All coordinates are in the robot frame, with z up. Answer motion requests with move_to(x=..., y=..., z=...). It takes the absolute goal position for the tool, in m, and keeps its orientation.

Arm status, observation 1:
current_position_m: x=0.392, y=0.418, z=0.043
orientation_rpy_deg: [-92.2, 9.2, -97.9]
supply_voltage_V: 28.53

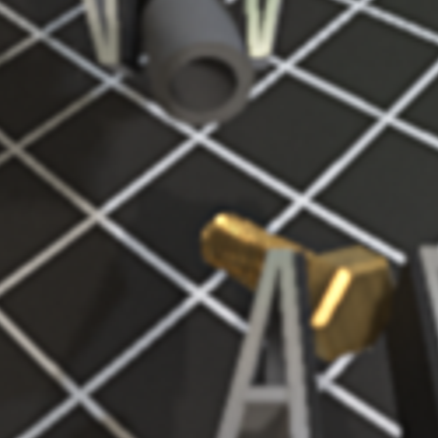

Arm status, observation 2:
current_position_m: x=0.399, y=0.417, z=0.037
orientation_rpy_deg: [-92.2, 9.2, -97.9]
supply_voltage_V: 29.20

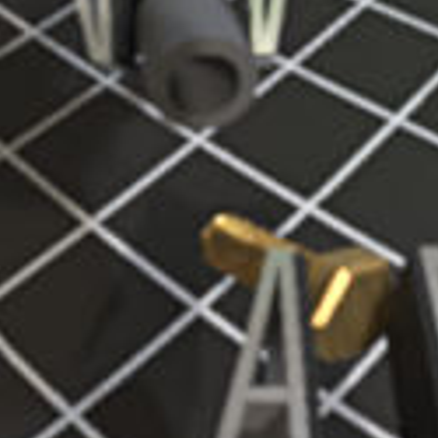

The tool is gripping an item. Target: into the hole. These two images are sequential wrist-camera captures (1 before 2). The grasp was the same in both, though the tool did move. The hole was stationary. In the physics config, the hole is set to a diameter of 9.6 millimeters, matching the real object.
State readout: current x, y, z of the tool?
x=0.399, y=0.417, z=0.037
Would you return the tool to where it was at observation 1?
move_to(x=0.392, y=0.418, z=0.043)
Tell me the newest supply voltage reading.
29.20 V
